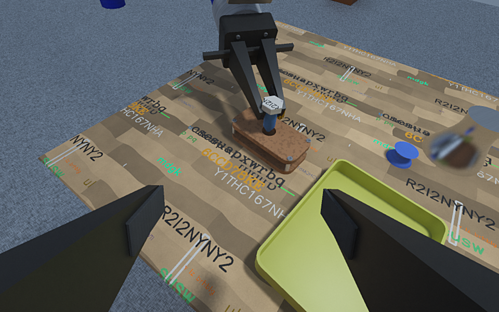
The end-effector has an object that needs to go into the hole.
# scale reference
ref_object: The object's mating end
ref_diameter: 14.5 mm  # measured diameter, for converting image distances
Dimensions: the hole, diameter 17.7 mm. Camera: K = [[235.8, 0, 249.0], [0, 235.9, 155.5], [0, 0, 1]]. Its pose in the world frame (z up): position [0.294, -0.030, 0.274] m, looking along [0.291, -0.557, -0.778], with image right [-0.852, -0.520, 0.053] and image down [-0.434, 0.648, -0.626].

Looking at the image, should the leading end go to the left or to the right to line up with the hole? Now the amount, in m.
Right, 0.0010 m

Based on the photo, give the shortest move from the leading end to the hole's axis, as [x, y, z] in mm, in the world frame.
[-0.6, -1.1, 0.0]

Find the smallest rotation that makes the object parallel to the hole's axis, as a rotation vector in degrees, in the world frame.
[0, 0, 0]

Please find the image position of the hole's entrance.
(268, 130)

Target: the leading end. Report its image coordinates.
(268, 130)

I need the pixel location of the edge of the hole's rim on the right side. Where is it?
(276, 131)

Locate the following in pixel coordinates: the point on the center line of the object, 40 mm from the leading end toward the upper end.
(272, 104)

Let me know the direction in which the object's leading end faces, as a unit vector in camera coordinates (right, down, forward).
[-0.06, 0.62, 0.78]

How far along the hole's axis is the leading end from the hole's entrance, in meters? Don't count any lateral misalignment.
0.0015 m

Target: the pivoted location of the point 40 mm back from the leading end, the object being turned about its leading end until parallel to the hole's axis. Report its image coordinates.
(272, 104)

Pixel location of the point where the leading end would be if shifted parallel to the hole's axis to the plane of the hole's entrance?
(268, 131)

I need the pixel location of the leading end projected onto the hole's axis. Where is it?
(269, 129)
